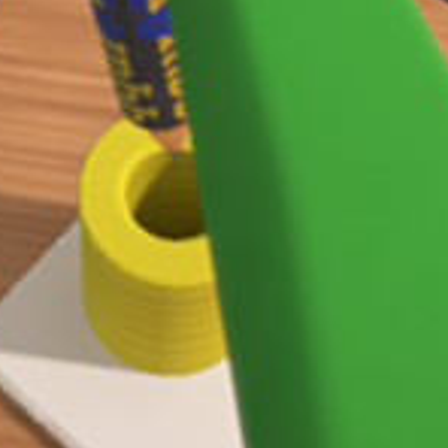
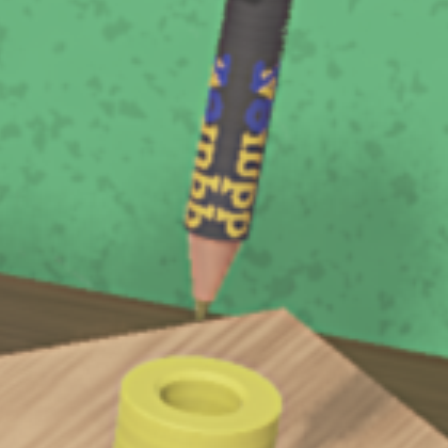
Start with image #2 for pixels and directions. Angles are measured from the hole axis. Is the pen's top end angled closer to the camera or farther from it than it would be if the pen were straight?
It's angled farther from the camera.

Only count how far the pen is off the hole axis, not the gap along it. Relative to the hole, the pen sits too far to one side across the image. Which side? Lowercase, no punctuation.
left

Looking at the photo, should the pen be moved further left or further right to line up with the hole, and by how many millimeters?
Further right, 1.8 mm

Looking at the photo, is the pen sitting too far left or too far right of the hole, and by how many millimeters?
Too far left, 1.8 mm

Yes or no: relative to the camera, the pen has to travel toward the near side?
Yes

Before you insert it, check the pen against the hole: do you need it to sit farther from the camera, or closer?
Closer

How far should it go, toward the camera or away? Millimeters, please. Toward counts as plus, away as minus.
+0.7 mm

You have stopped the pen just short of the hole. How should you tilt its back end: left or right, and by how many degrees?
Left, 3°
